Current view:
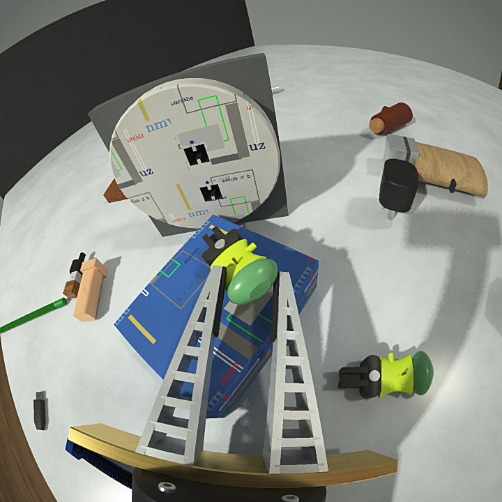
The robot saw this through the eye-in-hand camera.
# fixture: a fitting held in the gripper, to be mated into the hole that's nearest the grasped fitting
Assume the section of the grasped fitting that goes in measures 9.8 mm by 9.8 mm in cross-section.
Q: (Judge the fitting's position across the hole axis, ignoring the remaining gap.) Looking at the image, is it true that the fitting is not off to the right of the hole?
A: No

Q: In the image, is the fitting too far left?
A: No

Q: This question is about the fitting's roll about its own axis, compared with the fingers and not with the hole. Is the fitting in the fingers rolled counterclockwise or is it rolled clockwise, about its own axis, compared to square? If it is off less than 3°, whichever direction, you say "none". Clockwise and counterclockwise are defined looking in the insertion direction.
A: Counterclockwise

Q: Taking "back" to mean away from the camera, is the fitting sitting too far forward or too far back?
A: too far back

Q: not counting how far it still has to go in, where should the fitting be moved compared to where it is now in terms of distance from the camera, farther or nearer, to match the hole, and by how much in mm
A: nearer, 5.1 mm

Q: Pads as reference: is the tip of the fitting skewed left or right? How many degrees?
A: Left, 31°

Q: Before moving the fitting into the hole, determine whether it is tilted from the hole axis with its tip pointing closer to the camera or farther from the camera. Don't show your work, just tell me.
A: Farther

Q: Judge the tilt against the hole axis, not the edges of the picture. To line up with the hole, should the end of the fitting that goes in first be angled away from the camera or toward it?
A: toward

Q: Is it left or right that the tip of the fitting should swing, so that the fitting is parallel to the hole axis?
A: Right

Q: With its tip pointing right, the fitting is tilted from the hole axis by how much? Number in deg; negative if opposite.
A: -22

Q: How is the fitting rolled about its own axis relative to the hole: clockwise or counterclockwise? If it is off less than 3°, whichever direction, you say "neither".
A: Counterclockwise

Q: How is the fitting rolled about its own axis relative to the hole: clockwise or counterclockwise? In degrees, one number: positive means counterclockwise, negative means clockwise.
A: +13
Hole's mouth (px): (211, 193)
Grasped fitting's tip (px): (213, 237)
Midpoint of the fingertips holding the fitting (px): (250, 272)
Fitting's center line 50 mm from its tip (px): (259, 289)
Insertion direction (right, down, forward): [-0.04, -0.80, 0.60]
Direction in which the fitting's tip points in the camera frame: [-0.47, -0.45, 0.76]
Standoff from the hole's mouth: 30.8 mm
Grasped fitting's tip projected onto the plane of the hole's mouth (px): (216, 199)
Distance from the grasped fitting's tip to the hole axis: 6.3 mm
